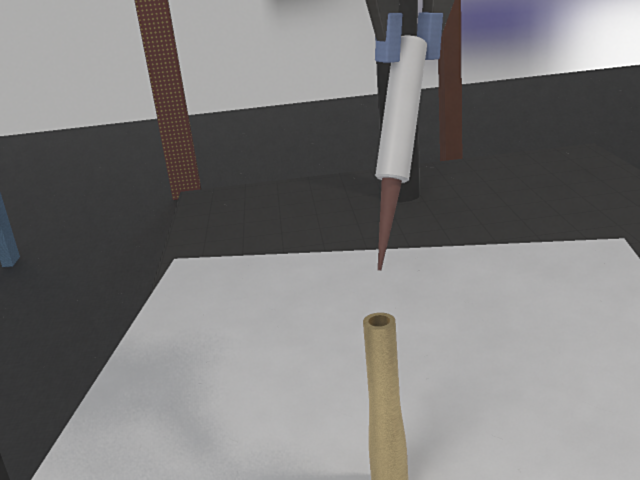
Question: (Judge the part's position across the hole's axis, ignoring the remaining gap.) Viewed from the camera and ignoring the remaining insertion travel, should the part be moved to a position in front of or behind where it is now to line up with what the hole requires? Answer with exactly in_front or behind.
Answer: behind

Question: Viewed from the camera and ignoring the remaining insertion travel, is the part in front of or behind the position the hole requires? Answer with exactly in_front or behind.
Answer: in_front

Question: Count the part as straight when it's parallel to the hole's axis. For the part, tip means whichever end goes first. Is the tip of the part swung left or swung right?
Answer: It's swung left.

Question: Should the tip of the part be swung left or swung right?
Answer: It should be swung right.

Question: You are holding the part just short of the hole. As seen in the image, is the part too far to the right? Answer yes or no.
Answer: Yes

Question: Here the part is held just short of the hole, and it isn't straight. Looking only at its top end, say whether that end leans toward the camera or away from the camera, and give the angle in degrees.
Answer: Away from the camera, 29°

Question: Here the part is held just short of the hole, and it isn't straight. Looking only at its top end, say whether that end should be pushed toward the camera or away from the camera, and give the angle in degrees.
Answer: Toward the camera, 29°
